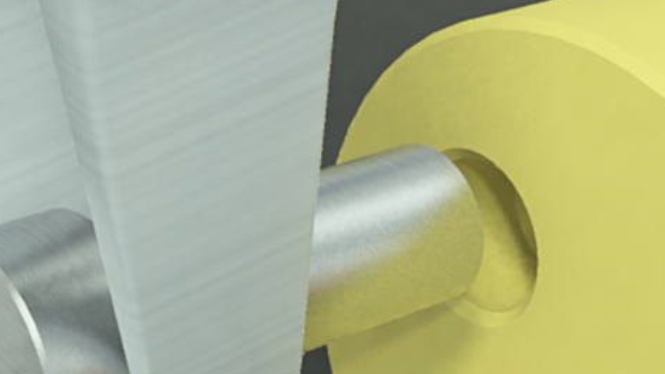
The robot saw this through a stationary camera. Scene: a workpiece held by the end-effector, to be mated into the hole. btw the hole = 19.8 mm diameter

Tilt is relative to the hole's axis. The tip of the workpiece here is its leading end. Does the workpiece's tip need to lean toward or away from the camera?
It needs to lean toward the camera.
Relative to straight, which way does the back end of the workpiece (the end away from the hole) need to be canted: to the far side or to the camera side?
Far side
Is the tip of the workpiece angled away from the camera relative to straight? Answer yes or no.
yes
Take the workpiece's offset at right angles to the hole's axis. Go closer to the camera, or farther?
Farther.
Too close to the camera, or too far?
Too close.
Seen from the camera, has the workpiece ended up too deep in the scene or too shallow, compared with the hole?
Too shallow
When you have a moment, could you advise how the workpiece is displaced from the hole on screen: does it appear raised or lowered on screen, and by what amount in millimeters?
Raised, 3.6 mm
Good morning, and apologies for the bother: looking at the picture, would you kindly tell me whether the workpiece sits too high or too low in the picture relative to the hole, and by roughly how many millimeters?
Too high, by 3.6 mm
